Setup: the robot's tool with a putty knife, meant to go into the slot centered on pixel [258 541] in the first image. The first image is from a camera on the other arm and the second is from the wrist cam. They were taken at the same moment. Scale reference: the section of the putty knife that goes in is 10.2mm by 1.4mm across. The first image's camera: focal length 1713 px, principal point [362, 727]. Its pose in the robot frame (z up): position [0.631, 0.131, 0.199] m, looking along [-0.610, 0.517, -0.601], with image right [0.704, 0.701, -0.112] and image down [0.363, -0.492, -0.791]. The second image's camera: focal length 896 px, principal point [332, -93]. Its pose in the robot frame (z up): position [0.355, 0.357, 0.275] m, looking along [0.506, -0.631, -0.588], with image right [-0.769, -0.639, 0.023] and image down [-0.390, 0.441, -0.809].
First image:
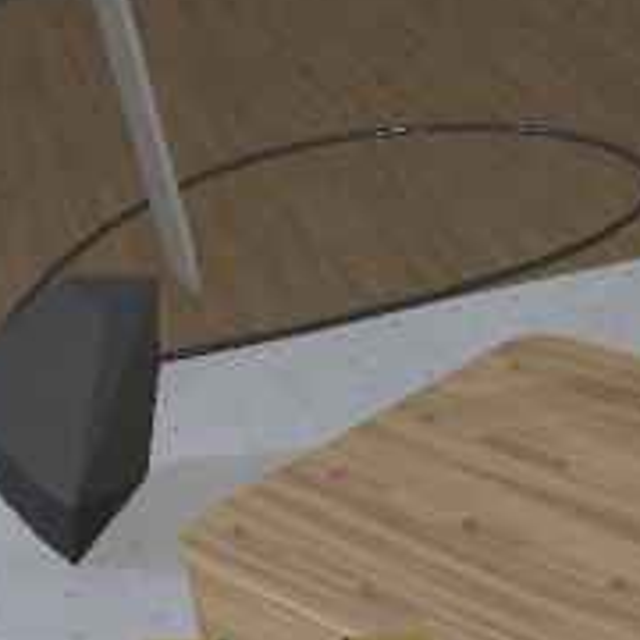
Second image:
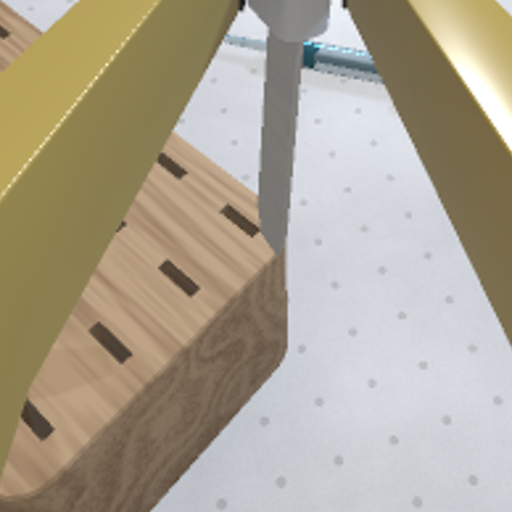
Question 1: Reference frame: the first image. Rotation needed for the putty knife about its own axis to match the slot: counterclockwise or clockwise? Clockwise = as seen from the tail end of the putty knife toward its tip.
Counterclockwise
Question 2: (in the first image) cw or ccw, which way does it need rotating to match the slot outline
ccw
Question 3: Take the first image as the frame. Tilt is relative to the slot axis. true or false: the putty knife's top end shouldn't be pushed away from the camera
false
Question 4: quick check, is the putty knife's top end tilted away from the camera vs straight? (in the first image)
no
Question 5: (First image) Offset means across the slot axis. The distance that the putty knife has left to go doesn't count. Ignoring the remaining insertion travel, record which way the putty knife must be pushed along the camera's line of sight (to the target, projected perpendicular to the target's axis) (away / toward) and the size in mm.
Toward, 27.7 mm
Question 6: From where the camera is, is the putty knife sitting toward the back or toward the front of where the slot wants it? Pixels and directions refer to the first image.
back
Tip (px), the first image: [187, 282]
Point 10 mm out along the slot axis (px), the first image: [247, 481]
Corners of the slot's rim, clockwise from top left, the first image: [222, 534], [239, 524], [294, 549], [278, 559]
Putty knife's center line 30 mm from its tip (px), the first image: [133, 83]
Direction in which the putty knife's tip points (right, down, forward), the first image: [0.18, 0.73, 0.66]
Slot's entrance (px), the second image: [239, 220]
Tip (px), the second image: [270, 244]
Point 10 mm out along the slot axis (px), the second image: [238, 196]
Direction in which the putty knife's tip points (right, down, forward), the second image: [-0.08, 0.85, 0.51]
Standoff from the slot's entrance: 29.4 mm
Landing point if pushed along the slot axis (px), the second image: [272, 317]
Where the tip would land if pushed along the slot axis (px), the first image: [219, 458]
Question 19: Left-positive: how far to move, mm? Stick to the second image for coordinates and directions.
6.8 mm
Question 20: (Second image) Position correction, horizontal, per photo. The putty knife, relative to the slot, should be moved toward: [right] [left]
Left
